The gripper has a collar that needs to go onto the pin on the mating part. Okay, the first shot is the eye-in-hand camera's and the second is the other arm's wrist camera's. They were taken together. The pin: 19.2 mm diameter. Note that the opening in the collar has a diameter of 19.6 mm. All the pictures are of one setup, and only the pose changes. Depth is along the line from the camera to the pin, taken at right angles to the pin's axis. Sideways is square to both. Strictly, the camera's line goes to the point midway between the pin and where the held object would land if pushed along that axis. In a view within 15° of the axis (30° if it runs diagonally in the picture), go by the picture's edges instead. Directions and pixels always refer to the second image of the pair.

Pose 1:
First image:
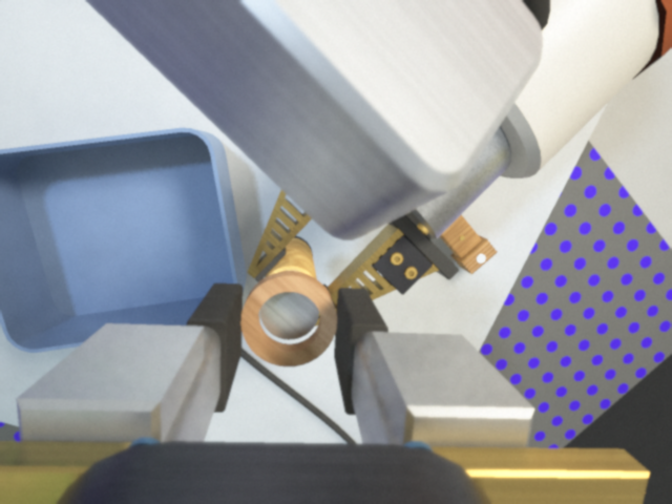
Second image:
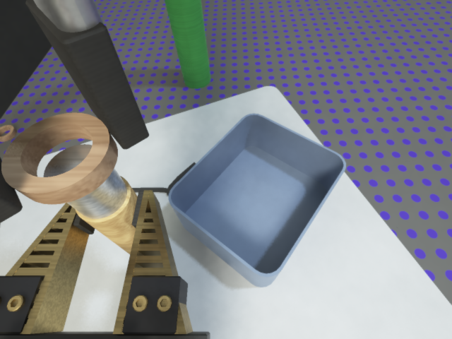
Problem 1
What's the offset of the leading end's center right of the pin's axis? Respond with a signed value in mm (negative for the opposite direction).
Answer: 0.0
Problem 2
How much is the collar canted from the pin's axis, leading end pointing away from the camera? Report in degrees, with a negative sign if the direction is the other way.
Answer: 0
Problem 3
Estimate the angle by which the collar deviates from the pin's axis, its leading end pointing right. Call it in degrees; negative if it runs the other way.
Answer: 0

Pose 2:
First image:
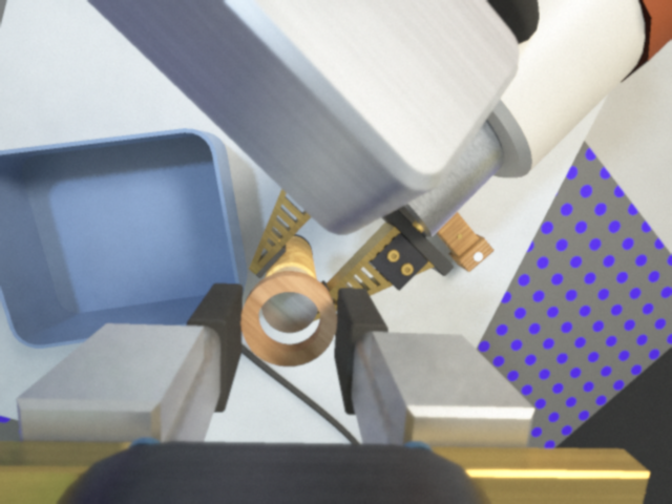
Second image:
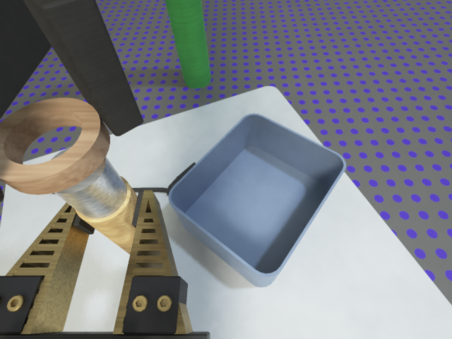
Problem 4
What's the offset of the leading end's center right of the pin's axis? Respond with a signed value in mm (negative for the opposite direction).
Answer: -0.1
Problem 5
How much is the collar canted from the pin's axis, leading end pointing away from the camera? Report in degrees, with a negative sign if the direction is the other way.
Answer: 0
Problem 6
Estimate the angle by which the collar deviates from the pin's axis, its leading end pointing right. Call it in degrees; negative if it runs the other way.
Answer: 0

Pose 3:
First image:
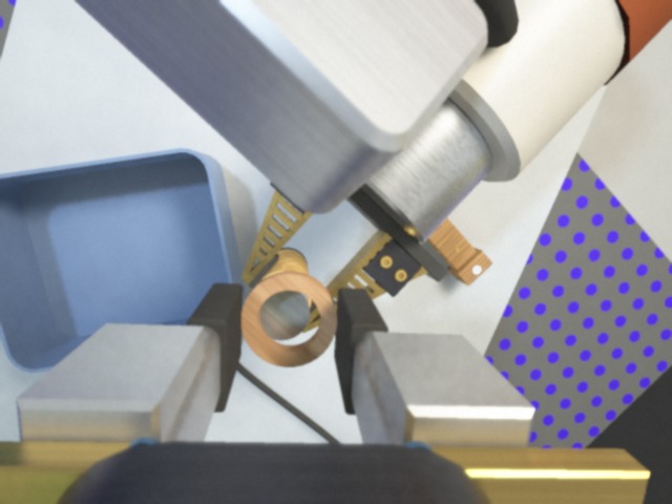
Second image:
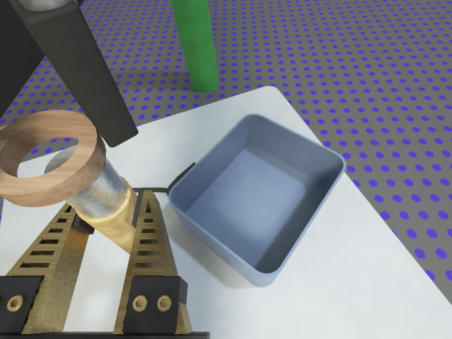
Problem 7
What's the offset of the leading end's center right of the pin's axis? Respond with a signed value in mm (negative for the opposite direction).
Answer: -3.2
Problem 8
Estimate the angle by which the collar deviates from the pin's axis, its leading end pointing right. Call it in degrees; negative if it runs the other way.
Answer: -2

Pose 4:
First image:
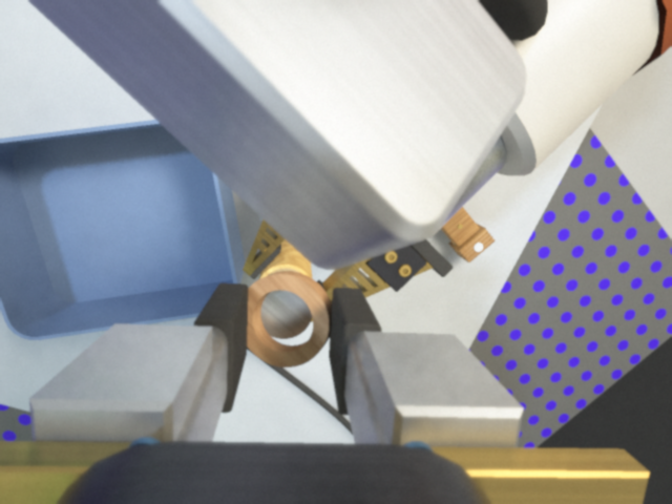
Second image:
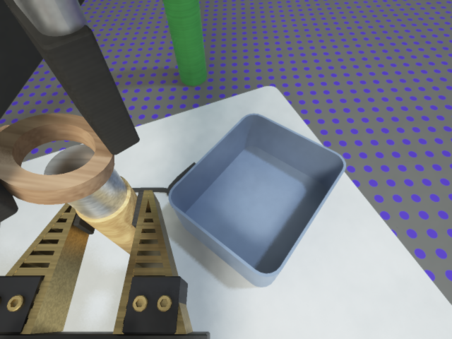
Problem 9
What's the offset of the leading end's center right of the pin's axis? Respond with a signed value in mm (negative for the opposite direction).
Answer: -2.0
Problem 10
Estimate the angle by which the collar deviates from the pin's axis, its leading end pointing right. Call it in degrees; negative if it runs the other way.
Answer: -16

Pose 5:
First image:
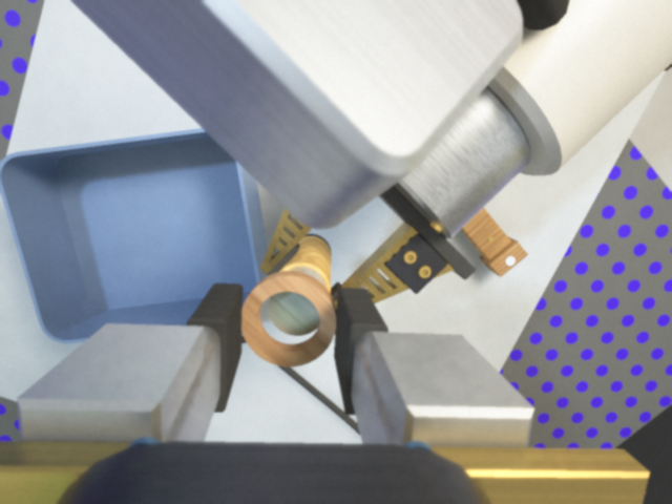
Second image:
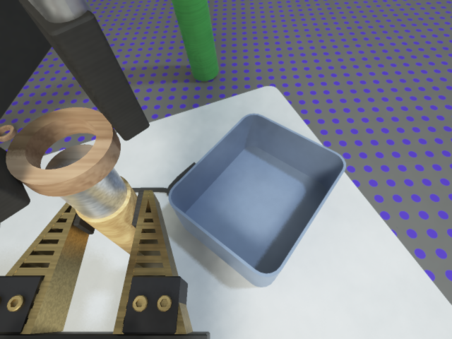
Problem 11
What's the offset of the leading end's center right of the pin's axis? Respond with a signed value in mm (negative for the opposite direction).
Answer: 1.9
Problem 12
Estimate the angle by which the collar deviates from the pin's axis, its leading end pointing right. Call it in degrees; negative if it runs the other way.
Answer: -1
